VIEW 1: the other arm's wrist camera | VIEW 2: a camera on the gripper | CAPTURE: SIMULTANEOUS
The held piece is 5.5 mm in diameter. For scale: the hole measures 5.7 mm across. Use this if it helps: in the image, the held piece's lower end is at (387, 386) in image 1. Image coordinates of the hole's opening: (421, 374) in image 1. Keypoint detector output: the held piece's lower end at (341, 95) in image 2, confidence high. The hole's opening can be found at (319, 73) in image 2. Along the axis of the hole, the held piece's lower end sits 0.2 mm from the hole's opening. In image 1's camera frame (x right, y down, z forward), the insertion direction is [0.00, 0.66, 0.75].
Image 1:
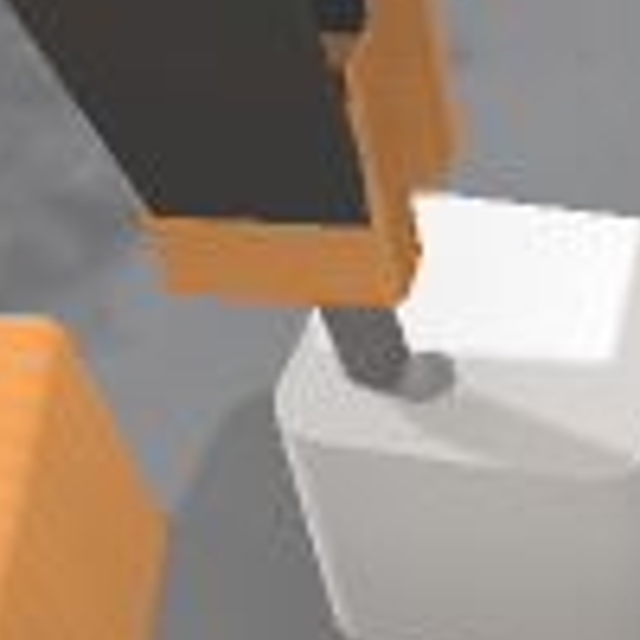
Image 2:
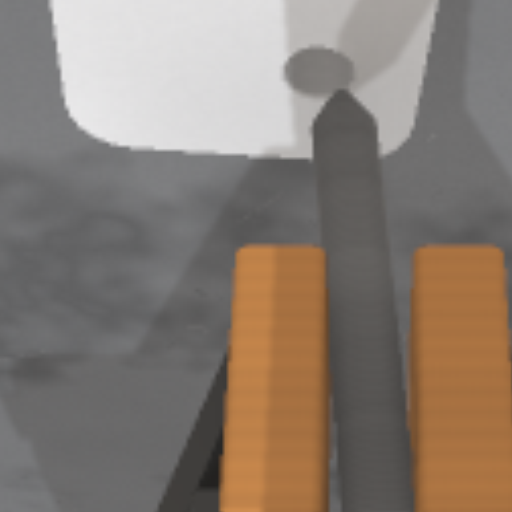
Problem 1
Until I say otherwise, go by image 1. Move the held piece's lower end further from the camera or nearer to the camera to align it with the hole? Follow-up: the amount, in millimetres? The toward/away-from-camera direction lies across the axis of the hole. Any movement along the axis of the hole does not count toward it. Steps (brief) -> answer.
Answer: Image 1: leading end at (387, 386), hole at (421, 374)
Image 2: leading end at (341, 95), hole at (319, 73)
Let g be the gap along the axis, d the offset away from image 1's camera, and s the offset to the right in image 1
s ≈ -2.8 mm
In image 1 it looks -0.4 mm out along the axis: 0.71 g + 0.7 d + 0.01 s = -0.4
In image 2 it looks 1.9 mm across the axis (right is positive): -0.91 d - 0.41 s = 1.9
Solving: g = 0.3 mm, d = -0.8 mm
So: 0.8 mm further
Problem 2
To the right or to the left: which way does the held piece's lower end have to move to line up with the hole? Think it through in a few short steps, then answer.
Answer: Leading end at (387, 386), hole at (421, 374)
Gap along the axis ≈ 0.2 mm
Pushed straight in, it lands at (387, 388)
Its miss has a component of 36.0 px to the left
Scale that way ≈ 12.66 px/mm
Offset = 36.0 / 12.66 = 2.8 mm
So: right
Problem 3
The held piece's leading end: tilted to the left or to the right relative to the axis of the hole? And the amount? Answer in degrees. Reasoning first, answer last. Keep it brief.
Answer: Leading end at (387, 386)
10 mm back along its center line: (354, 304)
If it were straight, that would be at (365, 296)
The difference has a component of 12.9 px to the left
At about 13.28 px/mm, that's 12.9 / 13.28 = 1.0 mm
Its tail end leans asin(1.0 / 10) = 6° that way, so its leading end points to the right
So: 6° right
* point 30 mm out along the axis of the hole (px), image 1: (356, 79)
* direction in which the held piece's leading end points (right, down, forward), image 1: [0.08, 0.59, 0.80]
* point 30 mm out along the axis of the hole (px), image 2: (310, 389)
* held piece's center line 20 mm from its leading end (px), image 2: (360, 302)
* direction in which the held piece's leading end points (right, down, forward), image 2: [-0.08, -0.89, 0.45]
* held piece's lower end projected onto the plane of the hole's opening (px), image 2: (341, 93)
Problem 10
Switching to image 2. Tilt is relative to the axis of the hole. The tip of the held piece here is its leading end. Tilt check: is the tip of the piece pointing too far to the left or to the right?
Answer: left
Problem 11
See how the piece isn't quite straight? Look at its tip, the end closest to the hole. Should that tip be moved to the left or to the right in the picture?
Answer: Right
